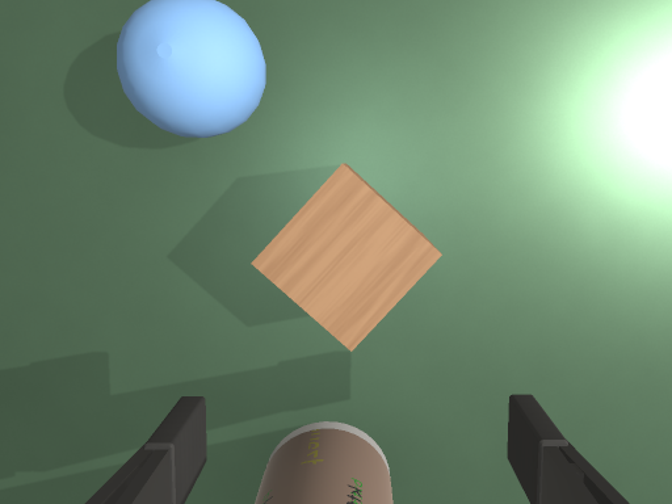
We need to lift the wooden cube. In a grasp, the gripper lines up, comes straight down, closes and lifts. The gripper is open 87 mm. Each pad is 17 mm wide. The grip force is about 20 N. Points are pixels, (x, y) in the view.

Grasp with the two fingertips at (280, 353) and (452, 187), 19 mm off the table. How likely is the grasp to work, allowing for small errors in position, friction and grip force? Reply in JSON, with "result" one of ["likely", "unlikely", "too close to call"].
{"result": "likely"}
